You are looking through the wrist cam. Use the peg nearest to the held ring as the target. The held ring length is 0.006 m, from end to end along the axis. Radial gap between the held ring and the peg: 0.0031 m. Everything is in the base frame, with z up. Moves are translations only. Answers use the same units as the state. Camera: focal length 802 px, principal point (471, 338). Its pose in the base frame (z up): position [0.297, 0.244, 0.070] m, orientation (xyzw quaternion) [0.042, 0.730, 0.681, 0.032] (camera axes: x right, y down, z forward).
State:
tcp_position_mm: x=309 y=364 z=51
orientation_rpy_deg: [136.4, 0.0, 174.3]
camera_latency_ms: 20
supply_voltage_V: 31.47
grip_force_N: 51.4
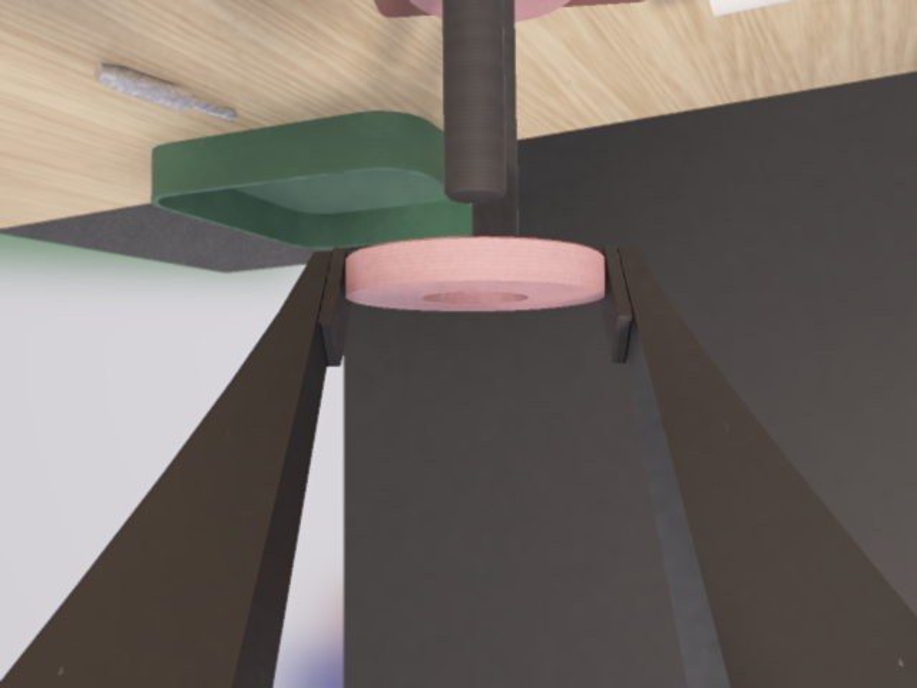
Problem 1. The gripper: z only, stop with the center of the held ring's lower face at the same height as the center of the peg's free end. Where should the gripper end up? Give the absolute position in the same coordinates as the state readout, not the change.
x=309 y=364 z=41

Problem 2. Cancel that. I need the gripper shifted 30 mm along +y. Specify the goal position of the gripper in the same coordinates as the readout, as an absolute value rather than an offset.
x=309 y=394 z=51

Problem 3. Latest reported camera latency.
20 ms
